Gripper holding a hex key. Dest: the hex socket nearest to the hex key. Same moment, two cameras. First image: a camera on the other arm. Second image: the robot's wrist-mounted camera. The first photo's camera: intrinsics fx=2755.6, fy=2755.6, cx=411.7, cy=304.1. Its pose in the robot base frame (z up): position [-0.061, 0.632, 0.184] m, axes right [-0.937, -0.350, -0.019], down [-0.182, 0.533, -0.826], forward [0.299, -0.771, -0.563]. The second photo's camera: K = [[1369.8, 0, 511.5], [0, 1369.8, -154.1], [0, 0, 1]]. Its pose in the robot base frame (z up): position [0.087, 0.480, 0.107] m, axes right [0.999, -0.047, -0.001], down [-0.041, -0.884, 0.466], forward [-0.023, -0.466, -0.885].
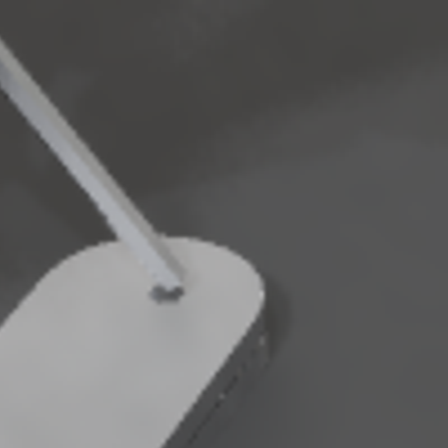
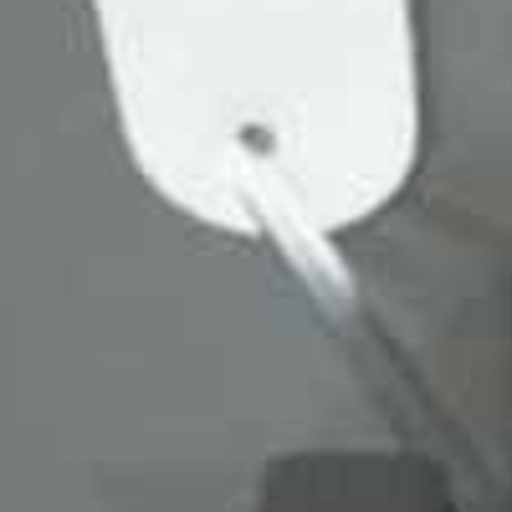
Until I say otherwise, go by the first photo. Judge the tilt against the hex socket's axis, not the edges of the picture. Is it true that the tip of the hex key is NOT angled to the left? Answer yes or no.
yes

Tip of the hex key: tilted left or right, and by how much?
Right by 30.1°

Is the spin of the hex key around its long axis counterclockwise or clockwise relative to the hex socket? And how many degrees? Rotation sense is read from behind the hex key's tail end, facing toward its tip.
Can't tell exactly from this view: probably between 31.0 degrees clockwise and 4.0 degrees counterclockwise. A closer look or another angle would help.
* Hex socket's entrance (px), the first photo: (166, 293)
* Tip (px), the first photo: (175, 281)
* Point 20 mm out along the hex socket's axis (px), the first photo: (154, 143)
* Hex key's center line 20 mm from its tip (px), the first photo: (73, 155)
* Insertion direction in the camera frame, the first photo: [0.02, 0.83, 0.56]
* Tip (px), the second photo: (237, 155)
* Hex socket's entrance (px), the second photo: (256, 141)
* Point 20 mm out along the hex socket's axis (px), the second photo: (214, 307)
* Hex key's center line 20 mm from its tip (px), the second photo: (307, 257)
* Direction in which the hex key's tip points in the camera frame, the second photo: [-0.45, -0.20, 0.87]
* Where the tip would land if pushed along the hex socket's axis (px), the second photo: (241, 140)
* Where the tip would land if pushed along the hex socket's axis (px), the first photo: (176, 296)

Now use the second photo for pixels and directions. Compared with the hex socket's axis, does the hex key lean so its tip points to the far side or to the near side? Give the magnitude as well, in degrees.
21.8 degrees to the far side
